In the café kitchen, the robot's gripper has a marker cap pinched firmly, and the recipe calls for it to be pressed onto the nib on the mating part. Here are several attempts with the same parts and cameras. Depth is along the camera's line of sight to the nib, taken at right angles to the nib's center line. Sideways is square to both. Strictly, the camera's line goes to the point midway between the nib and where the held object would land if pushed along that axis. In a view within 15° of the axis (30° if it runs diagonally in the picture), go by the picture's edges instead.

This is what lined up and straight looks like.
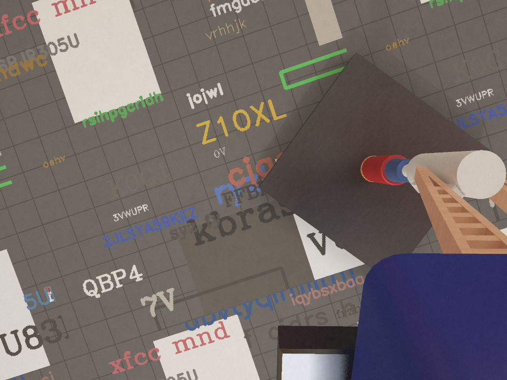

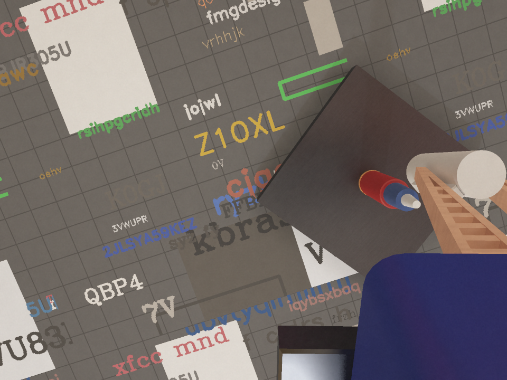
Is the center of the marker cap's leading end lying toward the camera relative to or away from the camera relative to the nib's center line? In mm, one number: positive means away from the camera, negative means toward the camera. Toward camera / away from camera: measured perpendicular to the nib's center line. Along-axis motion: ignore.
-6
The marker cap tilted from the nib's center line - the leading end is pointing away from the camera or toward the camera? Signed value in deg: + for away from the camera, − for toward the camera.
3
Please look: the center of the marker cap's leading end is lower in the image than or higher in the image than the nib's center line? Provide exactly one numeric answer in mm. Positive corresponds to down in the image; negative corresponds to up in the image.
-14
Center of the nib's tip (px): [416, 204]
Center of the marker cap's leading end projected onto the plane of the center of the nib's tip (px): [417, 169]

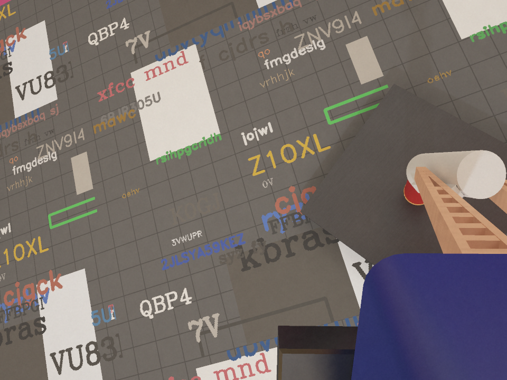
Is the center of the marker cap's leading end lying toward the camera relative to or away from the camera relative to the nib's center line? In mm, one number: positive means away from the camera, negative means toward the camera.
-7
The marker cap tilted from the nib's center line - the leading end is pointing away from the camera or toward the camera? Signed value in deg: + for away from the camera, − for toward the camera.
6
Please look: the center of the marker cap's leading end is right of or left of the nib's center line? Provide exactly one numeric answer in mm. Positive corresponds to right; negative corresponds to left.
-2
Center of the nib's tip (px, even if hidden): [434, 161]
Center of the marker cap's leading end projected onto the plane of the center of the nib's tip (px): [423, 174]

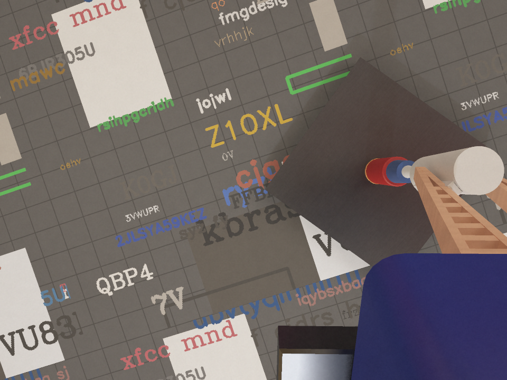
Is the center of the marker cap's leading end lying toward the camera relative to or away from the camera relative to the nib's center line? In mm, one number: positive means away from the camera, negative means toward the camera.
1
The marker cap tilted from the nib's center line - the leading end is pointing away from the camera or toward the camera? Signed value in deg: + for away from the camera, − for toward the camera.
1
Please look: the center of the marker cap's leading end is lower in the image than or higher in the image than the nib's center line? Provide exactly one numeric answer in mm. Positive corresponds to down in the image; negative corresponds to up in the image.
1
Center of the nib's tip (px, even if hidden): [415, 171]
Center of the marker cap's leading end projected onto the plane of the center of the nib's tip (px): [418, 174]

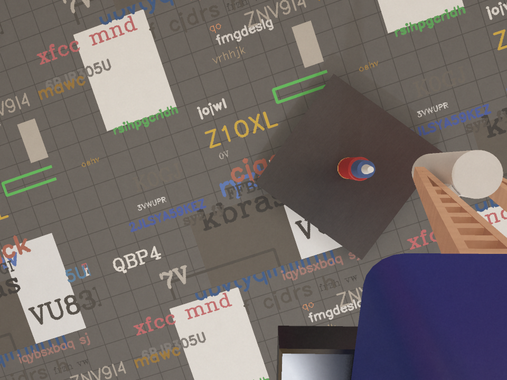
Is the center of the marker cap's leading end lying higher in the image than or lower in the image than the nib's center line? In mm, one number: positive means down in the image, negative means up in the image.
0
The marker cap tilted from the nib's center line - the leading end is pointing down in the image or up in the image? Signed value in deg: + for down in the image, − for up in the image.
0
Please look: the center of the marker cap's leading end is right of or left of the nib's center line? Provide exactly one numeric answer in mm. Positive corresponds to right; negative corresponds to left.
9
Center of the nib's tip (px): [370, 169]
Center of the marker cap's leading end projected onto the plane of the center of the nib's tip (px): [386, 169]

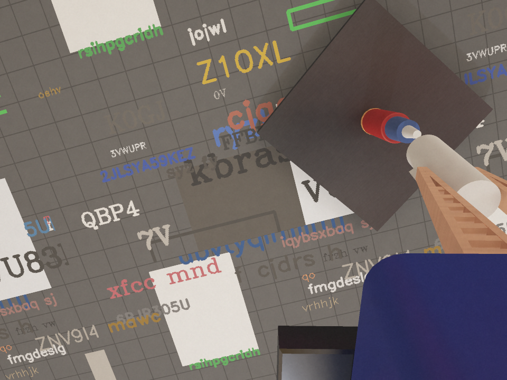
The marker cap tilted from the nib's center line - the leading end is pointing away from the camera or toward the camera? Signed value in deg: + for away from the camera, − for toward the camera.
-4
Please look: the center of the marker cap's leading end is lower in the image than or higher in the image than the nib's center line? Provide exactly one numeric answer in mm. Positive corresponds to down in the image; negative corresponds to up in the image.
6
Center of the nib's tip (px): [417, 134]
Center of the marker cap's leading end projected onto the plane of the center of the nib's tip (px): [414, 147]

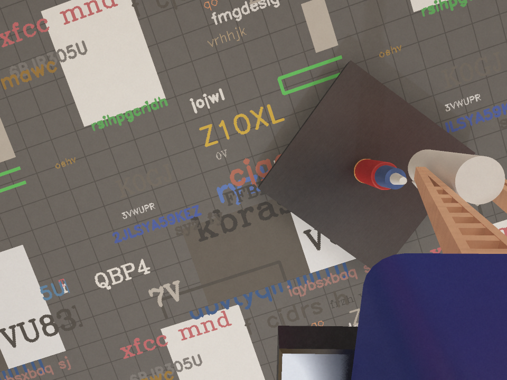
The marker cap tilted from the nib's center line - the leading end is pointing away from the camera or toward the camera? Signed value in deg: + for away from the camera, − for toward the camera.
1
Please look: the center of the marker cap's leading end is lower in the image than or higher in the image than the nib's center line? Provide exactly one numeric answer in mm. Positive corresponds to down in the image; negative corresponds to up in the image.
-8
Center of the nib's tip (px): [403, 180]
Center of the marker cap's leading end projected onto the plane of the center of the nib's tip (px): [406, 164]

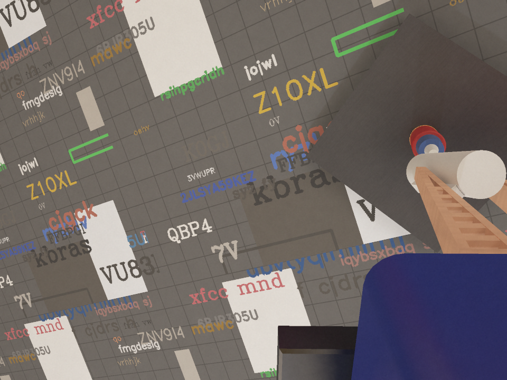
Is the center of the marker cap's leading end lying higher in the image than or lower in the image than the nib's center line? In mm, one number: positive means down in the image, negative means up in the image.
7
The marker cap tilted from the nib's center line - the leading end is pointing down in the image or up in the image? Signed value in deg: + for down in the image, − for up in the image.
9
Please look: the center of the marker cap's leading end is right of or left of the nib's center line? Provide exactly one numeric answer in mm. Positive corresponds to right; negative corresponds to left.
-3
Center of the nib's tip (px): [433, 153]
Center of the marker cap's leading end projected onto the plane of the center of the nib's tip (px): [423, 169]
